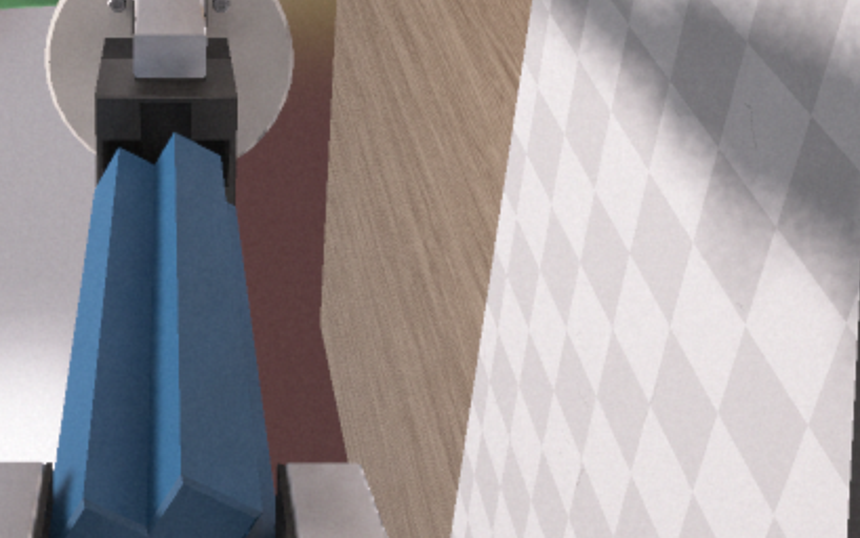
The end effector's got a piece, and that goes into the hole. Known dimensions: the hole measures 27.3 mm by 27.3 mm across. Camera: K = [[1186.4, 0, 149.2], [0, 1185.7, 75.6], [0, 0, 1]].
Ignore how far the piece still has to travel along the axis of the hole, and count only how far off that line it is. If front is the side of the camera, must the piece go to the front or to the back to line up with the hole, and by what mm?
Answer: To the front, 2.2 mm.
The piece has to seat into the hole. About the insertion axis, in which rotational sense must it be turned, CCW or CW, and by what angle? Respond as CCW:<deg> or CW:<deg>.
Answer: CCW:29
